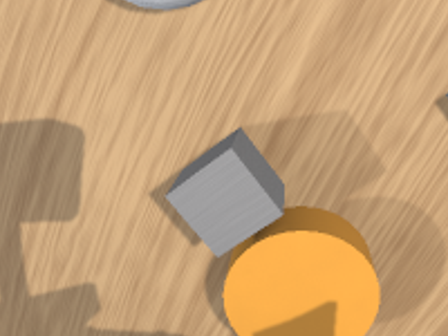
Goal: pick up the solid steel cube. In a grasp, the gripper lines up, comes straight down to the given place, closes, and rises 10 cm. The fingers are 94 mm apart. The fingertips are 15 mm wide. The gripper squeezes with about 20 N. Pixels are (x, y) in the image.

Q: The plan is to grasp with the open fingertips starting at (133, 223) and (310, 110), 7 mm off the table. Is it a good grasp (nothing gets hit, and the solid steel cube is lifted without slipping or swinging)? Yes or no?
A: Yes
